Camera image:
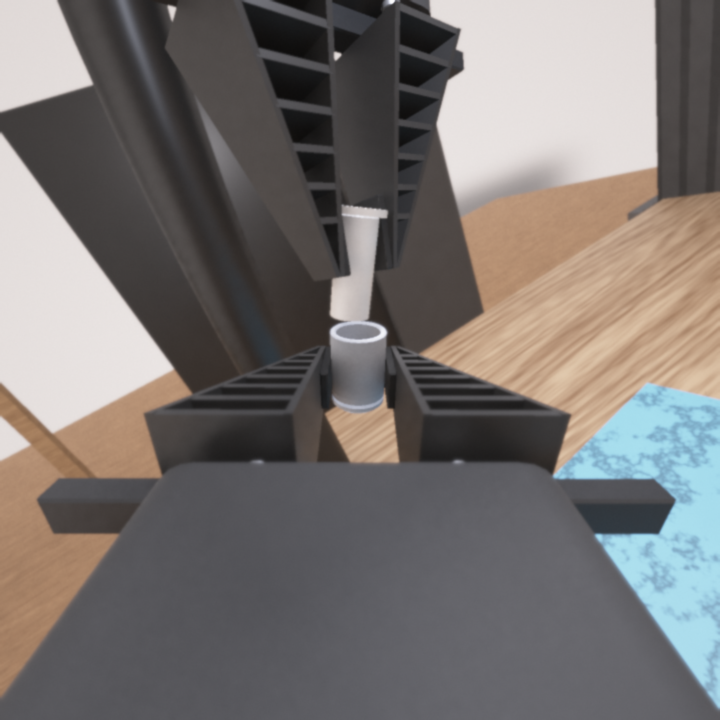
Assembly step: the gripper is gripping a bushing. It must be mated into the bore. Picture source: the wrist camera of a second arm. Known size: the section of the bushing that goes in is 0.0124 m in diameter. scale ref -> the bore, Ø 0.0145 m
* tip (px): (349, 315)
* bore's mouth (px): (358, 330)
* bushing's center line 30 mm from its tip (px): (358, 216)
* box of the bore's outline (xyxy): [335, 322, 380, 339]
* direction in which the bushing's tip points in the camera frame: [-0.10, 0.91, 0.40]
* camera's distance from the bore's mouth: 11.1 cm
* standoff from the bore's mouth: 4 mm
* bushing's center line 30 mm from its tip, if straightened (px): (348, 216)
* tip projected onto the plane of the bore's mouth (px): (349, 325)

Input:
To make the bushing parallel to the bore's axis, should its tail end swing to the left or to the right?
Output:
left

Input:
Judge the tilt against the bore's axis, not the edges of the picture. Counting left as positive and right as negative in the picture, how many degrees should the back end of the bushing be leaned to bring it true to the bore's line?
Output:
5°

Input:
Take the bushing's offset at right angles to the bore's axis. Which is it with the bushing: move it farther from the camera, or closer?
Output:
Move it closer to the camera, 4 mm.

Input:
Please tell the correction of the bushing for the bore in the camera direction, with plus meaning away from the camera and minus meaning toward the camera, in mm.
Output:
-4 mm

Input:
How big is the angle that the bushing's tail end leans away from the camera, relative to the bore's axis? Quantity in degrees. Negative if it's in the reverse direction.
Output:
2
